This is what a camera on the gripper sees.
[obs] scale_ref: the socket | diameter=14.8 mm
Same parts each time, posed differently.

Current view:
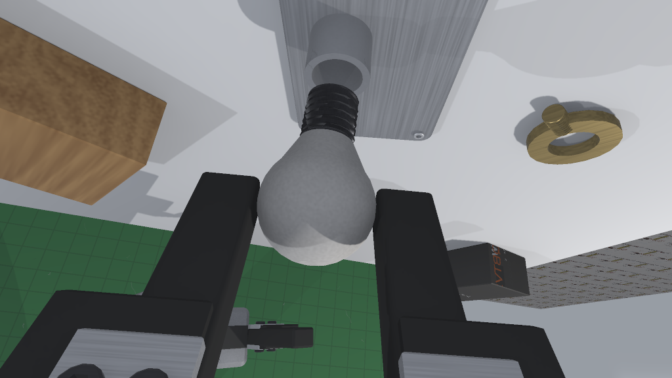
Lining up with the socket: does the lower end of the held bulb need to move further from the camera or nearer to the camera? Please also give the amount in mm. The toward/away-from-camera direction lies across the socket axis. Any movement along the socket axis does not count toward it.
4.5 mm further
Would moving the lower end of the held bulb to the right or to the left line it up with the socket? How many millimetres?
0.4 mm right
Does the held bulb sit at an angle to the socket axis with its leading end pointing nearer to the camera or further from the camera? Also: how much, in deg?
1 degree nearer
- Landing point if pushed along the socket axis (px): [336, 66]
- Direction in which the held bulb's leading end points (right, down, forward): [0.12, -0.91, 0.41]

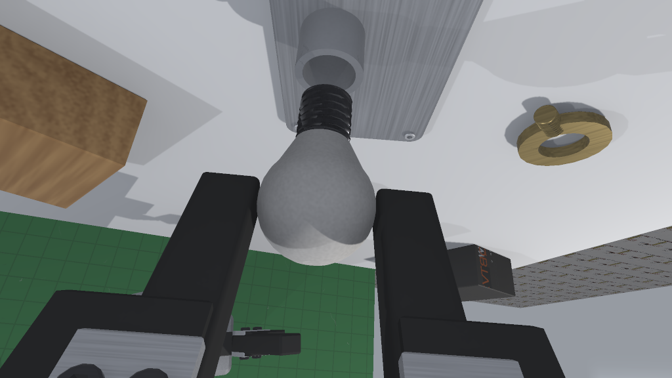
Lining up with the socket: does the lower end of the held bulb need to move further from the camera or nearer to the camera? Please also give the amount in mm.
0.0 mm
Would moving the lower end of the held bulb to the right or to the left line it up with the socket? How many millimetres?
0.0 mm
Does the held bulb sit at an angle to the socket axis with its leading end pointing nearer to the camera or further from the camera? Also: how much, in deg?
0 degrees
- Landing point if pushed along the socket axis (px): [329, 75]
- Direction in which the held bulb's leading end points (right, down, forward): [0.06, -0.90, 0.43]

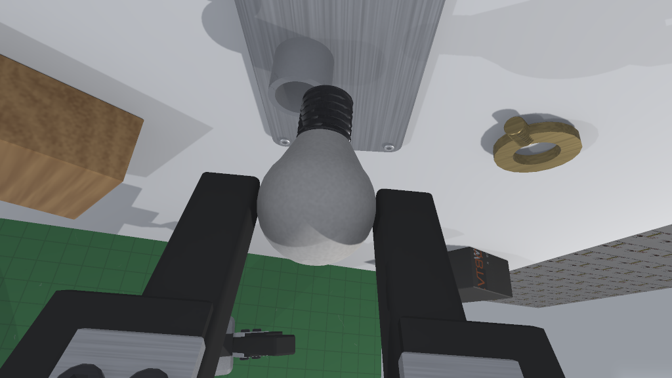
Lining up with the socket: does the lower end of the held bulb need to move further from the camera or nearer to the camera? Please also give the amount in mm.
11.0 mm further
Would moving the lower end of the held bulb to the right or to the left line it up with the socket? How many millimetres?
8.1 mm left
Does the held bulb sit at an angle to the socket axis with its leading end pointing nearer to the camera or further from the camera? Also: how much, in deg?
1 degree further
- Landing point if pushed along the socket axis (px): [330, 76]
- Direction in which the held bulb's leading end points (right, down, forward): [0.07, -0.89, 0.44]
